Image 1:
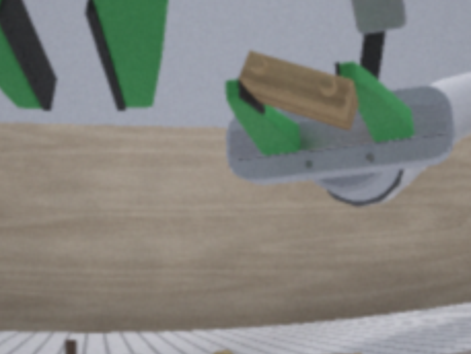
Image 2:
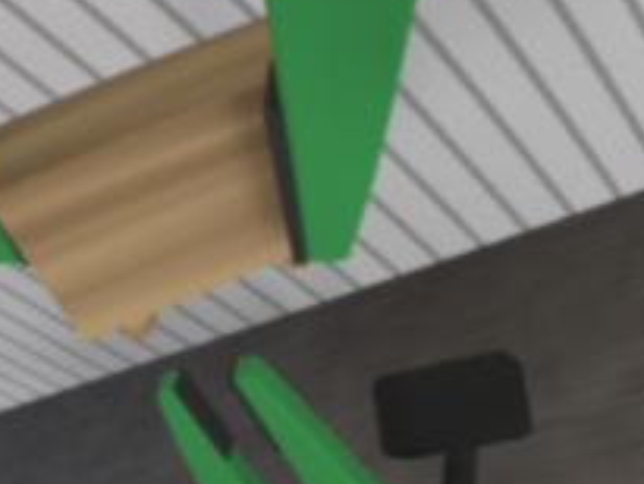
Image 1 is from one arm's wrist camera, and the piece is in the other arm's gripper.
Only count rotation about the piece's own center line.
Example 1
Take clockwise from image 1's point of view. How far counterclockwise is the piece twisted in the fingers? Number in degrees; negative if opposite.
-24.4

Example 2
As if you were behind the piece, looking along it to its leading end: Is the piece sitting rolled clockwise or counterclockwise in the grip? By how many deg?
counterclockwise, 24.4°

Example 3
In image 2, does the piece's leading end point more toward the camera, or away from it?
away
